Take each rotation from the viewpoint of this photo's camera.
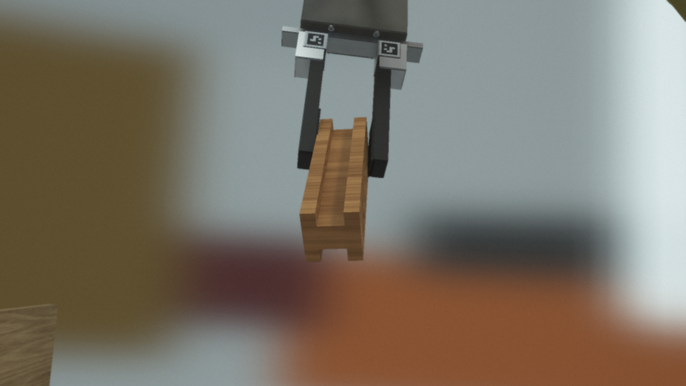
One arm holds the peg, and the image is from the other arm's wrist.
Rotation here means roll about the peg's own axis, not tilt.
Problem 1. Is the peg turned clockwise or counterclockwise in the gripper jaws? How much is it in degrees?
12° counterclockwise
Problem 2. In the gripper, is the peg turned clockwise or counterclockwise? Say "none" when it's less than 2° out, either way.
counterclockwise
